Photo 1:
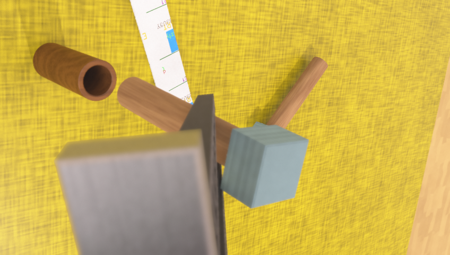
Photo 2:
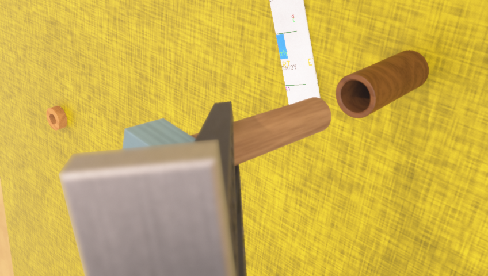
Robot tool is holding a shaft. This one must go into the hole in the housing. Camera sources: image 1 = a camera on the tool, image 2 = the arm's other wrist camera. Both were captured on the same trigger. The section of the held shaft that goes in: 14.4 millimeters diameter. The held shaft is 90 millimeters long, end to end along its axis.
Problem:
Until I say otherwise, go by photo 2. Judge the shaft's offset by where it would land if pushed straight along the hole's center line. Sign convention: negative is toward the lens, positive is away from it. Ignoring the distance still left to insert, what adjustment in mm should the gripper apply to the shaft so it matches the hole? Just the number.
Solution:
-1.2

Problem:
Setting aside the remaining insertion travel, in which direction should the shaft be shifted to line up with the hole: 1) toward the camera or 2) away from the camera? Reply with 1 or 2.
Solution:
1

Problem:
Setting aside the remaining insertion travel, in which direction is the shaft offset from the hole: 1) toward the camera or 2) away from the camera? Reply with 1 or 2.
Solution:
2

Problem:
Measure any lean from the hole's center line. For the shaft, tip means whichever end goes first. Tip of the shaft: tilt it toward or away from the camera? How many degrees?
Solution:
Toward, 2°

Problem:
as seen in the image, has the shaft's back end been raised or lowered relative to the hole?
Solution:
it's been raised.
